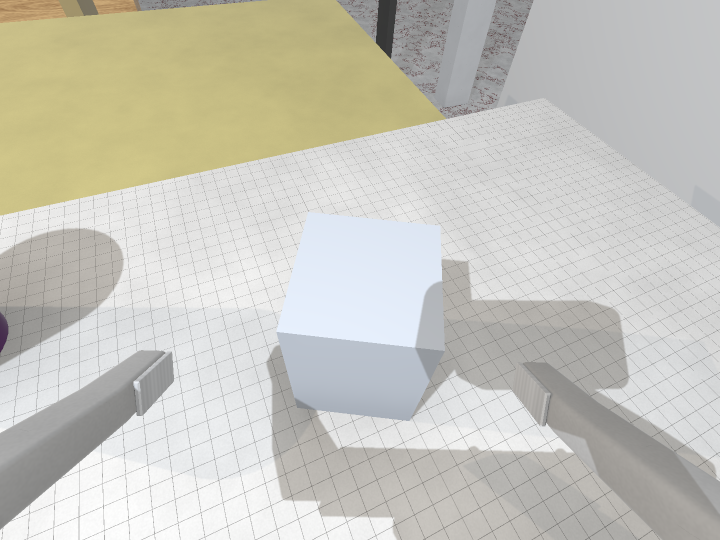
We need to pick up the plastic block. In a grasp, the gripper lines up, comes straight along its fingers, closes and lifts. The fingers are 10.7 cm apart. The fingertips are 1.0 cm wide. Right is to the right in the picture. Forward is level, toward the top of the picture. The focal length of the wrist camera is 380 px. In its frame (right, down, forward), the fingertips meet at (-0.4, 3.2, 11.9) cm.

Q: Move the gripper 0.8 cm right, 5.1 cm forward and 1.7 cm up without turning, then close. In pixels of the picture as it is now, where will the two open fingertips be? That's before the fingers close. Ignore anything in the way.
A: (223, 212) and (518, 224)

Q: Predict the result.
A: The fingers miss it, and close on air.

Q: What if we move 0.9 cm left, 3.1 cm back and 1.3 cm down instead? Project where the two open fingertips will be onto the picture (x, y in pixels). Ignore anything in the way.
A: (126, 486) and (493, 493)

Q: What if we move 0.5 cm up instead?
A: (168, 360) and (519, 370)

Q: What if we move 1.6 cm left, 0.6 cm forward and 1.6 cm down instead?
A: (149, 366) and (451, 375)
